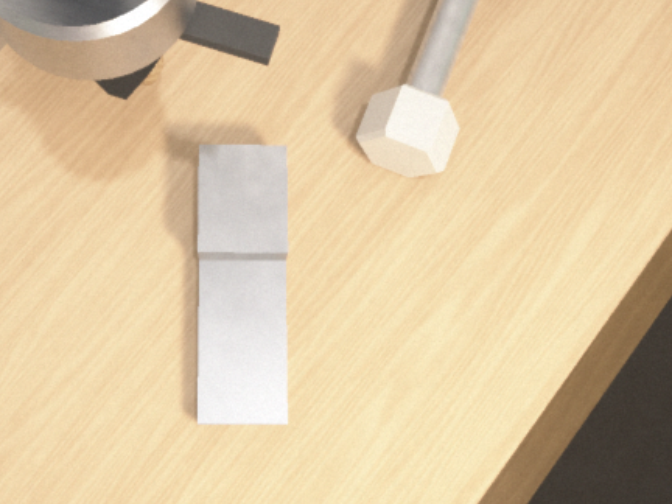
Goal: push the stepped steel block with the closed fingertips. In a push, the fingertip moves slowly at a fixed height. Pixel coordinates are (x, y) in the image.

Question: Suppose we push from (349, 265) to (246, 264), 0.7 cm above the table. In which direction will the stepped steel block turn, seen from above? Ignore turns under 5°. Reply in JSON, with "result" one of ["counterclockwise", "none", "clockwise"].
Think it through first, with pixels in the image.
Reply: In the image, it goes mostly left.
The center of mass is at (242, 262).
The push's line passes through the center of mass.
Pushing left, through the center of mass, slides it with almost no turn.
Answer: {"result": "none"}
